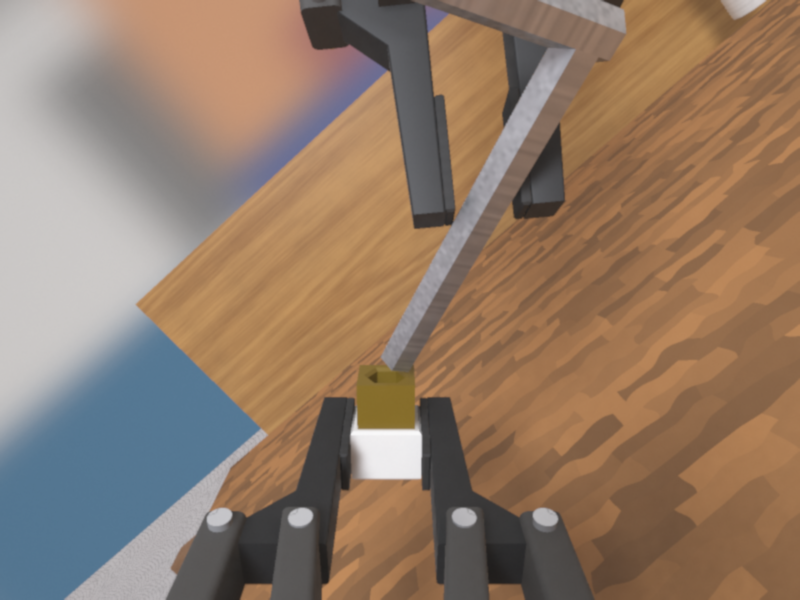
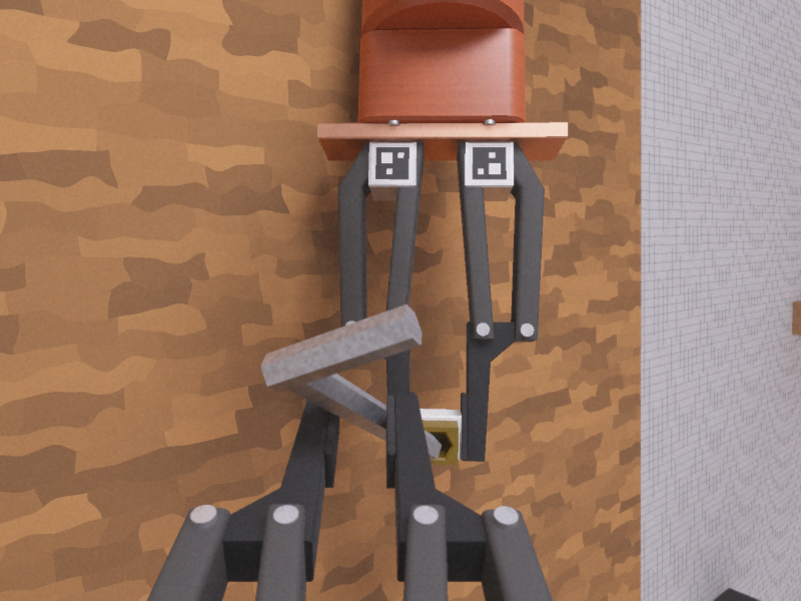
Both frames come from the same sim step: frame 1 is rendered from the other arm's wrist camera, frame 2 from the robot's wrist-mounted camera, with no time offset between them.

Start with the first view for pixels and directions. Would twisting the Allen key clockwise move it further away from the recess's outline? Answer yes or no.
No
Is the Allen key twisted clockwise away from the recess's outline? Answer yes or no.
No
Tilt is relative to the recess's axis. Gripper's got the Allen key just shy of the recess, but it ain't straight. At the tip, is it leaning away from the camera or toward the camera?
Away
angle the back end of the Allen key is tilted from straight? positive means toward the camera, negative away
+27°
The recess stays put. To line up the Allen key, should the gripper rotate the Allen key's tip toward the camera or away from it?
Rotate the tip 27° toward the camera.
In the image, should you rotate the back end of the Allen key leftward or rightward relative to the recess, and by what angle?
Leftward, 21°
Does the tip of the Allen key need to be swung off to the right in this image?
Yes.
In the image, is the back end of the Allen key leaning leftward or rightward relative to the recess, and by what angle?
Rightward, 21°
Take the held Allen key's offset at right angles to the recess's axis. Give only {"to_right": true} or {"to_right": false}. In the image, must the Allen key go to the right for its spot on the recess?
{"to_right": false}
